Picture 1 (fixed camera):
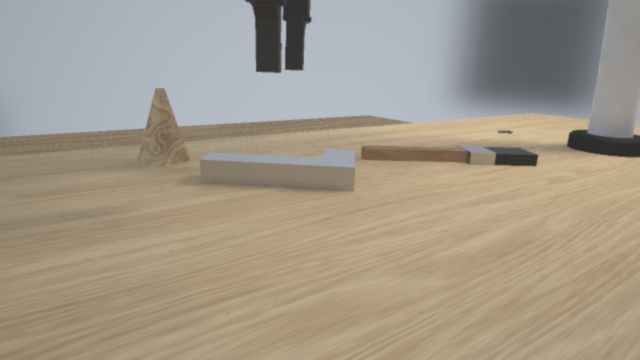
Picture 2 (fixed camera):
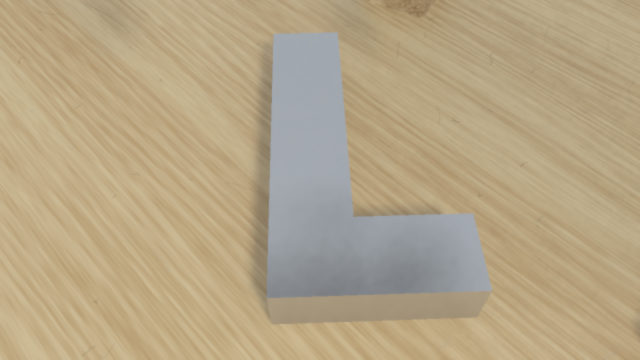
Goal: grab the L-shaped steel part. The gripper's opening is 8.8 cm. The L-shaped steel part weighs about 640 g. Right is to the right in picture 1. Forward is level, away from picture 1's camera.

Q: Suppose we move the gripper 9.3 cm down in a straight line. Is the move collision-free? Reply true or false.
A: false
